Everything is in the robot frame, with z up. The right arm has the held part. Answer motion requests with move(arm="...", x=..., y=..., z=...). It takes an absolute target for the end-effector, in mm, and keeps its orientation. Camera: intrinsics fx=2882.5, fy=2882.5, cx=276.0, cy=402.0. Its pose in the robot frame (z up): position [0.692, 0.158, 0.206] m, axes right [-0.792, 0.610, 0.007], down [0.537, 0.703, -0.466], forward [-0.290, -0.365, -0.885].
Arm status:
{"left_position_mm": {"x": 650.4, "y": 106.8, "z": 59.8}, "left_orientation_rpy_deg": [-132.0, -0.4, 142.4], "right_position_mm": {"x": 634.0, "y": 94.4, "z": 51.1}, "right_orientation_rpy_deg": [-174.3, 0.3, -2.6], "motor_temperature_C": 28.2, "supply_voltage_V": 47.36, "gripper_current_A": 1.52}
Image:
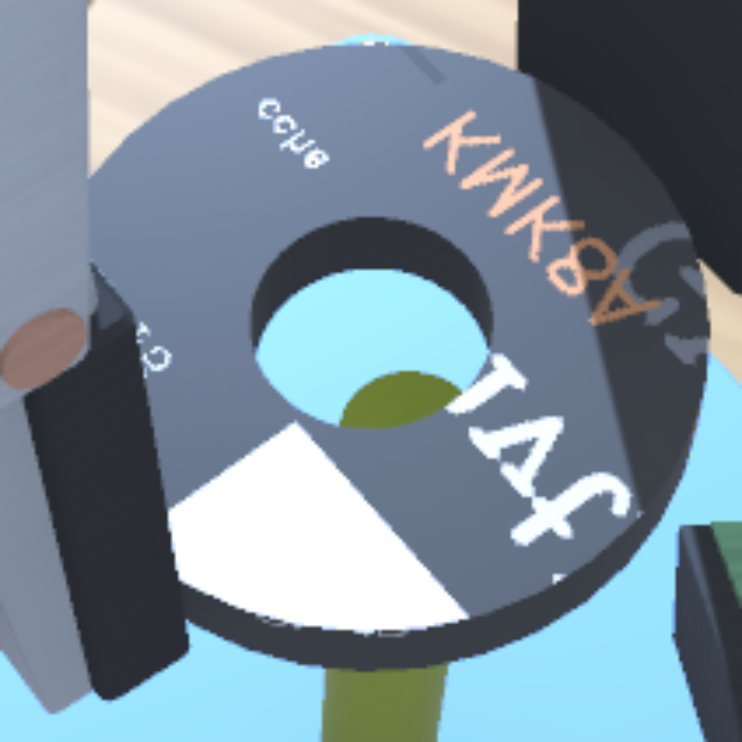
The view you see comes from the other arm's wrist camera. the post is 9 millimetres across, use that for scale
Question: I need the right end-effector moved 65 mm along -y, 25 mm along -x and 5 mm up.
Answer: move(arm="right", x=609.0, y=29.4, z=56.1)
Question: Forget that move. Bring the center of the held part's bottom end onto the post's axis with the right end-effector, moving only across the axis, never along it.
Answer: move(arm="right", x=634.2, y=98.6, z=51.1)
